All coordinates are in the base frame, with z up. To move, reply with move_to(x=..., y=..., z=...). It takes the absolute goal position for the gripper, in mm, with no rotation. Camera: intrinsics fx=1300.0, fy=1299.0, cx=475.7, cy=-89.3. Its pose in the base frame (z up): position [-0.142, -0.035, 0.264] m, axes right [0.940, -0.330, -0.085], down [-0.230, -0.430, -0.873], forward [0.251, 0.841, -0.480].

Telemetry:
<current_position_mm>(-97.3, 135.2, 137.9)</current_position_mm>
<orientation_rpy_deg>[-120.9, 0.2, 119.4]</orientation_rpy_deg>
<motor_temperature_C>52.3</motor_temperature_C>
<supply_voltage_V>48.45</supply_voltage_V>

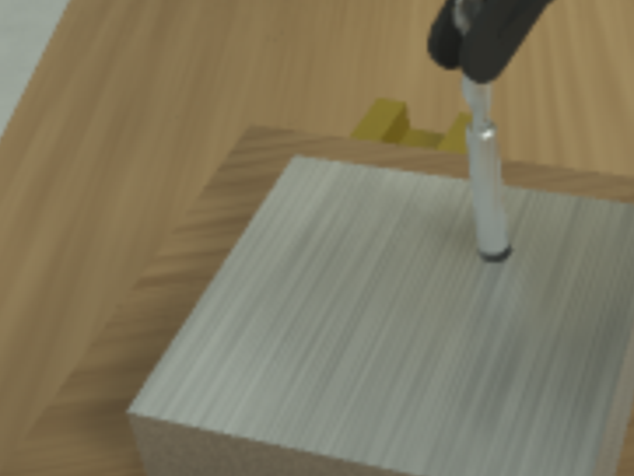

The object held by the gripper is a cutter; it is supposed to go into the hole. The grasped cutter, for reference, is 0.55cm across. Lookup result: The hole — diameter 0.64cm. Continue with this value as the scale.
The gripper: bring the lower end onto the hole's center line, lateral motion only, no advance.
move_to(x=-97.0, y=135.3, z=137.9)

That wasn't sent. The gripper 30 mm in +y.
move_to(x=-97.3, y=165.2, z=137.9)
